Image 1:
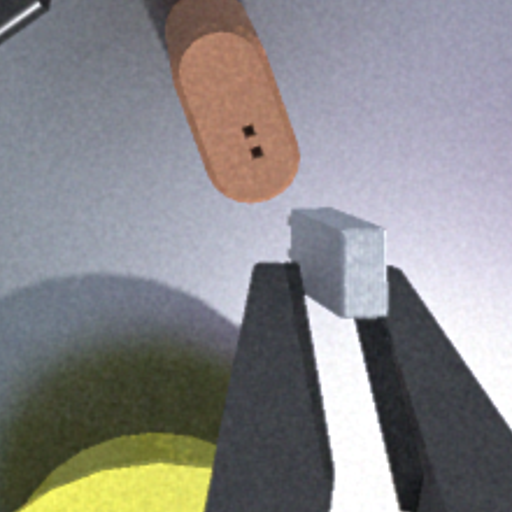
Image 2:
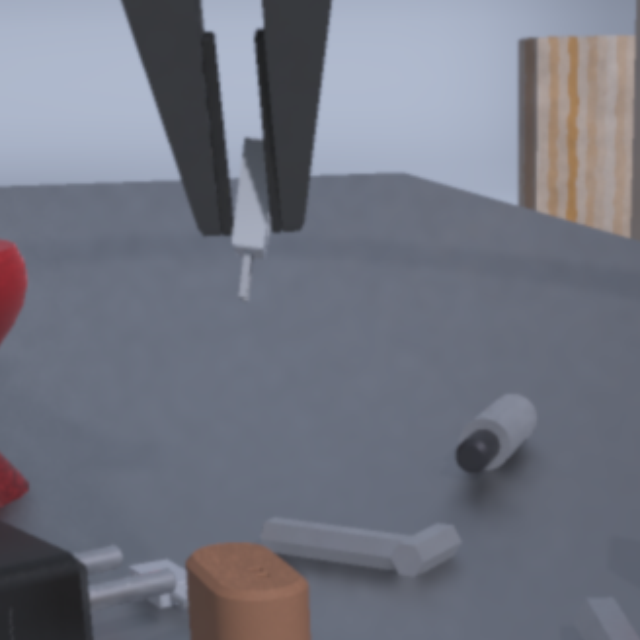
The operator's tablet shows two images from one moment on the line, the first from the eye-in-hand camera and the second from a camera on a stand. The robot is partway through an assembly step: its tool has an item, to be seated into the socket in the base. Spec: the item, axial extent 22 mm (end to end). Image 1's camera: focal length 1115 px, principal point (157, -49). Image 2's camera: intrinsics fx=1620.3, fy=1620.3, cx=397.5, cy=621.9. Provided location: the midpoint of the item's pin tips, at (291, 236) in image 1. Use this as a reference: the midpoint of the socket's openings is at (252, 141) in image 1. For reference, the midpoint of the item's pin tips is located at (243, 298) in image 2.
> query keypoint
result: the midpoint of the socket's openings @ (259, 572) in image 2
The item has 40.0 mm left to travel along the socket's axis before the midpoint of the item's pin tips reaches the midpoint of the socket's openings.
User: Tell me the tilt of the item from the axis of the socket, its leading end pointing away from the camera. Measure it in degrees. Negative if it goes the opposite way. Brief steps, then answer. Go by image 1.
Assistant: Leading end at (291, 236)
20 mm back along its center line: (356, 269)
If it were straight, that would be at (324, 329)
The difference has a component of 40.4 px toward the camera
At about 9.77 px/mm, that's 40.4 / 9.77 = 4.1 mm
Its rear end leans asin(4.1 / 20) = 12° that way, so its leading end points away from the camera
Answer: 12
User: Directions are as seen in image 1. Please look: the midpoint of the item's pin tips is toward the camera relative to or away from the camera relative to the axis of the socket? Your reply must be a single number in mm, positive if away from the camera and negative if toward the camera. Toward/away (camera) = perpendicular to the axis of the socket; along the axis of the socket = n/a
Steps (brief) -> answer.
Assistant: Image 1: leading end at (291, 236), socket at (252, 141)
Image 2: leading end at (243, 298), socket at (259, 572)
Let g be the gap along the axis, d the offset away from image 1's camera, and s the offset to the right in image 1
s ≈ 0.8 mm
In image 1 it looks 11.2 mm out along the axis: 0.37 g + 0.93 d - 0.01 s = 11.2
In image 2 it looks 39.3 mm out along the axis: 0.96 g - 0.28 d + 0.08 s = 39.3
Solving: g = 39.8 mm, d = -3.8 mm
Answer: -3.8
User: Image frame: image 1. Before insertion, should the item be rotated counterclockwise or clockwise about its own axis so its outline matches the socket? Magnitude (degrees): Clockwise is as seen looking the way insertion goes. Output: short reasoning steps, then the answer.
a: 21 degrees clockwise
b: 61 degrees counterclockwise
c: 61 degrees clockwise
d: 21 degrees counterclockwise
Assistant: Across its leading end, its midline runs from (291, 215) to (292, 257)
Matched to the socket, that would run from (284, 217) to (299, 255)
So it's rolled about 21° clockwise
Answer: d
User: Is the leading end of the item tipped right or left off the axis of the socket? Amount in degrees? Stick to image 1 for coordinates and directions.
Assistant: left, 14 degrees
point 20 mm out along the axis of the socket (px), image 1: (271, 196)
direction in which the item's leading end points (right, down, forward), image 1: [-0.19, 0.09, 0.98]
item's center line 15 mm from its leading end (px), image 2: (256, 194)
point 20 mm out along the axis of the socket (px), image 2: (252, 441)
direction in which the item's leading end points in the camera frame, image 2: [-0.12, 0.99, 0.05]
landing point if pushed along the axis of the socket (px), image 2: (257, 565)
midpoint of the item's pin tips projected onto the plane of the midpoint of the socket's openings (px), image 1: (249, 117)
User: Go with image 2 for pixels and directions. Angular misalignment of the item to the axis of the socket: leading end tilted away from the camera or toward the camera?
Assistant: toward
